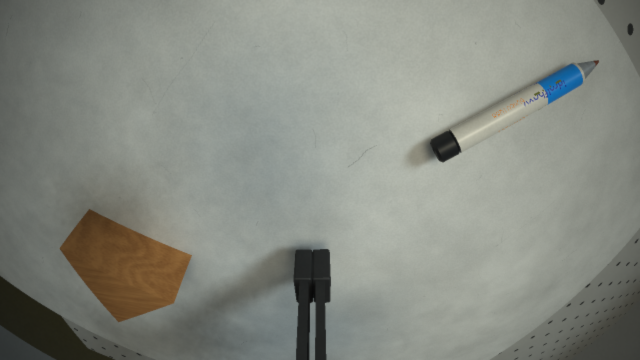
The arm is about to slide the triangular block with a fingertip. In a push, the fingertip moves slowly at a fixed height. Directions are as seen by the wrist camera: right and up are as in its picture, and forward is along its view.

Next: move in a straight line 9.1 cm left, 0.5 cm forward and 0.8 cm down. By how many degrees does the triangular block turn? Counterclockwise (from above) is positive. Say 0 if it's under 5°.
0
